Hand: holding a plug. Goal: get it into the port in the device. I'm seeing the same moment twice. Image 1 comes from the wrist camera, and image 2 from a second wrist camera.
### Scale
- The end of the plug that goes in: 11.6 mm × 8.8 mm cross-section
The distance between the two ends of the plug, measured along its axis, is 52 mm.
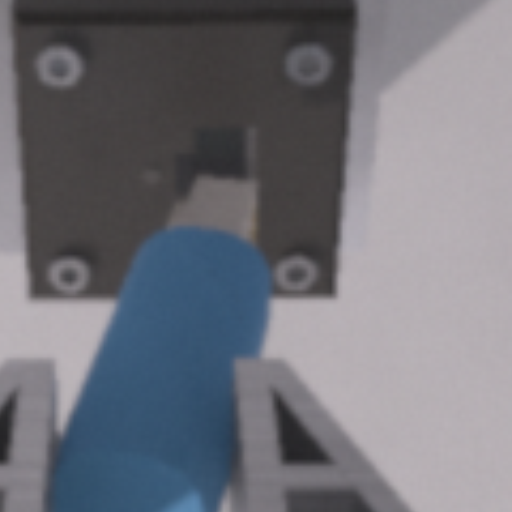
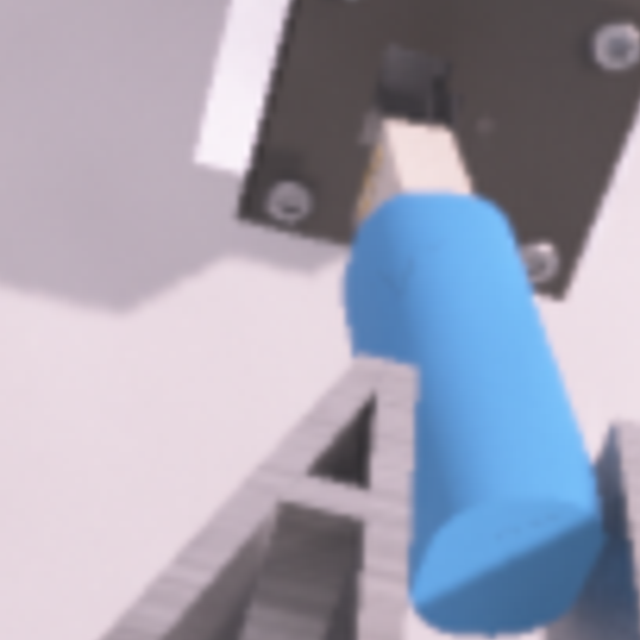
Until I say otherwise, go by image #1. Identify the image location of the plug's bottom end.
[225, 225]
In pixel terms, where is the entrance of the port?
[223, 173]
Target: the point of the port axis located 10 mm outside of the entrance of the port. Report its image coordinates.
[227, 215]
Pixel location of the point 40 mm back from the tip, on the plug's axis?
[154, 437]
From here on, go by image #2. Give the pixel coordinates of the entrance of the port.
[406, 103]
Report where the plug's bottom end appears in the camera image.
[400, 173]
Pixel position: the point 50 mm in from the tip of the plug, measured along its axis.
[502, 549]
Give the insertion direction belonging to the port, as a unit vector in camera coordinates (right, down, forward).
[0.00, -0.60, 0.80]
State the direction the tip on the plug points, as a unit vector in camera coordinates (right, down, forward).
[-0.19, -0.65, 0.74]
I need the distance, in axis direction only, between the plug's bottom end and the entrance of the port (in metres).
0.0137 m
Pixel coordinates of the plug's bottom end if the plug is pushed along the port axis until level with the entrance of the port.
[407, 112]
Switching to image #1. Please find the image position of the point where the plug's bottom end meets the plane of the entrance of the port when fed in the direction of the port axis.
[220, 166]
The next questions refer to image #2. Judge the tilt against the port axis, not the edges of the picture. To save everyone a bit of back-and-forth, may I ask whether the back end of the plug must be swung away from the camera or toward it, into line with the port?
Toward
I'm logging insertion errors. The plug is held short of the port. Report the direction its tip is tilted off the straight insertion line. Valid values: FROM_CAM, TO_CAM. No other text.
TO_CAM
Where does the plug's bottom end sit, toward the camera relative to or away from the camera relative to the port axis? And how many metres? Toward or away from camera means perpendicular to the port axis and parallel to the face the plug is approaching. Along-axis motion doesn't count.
Away, 0.0010 m
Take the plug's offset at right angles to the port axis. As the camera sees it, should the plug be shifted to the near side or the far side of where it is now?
the near side
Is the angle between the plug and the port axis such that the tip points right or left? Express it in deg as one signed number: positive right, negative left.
-11
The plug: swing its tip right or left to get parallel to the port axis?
Right
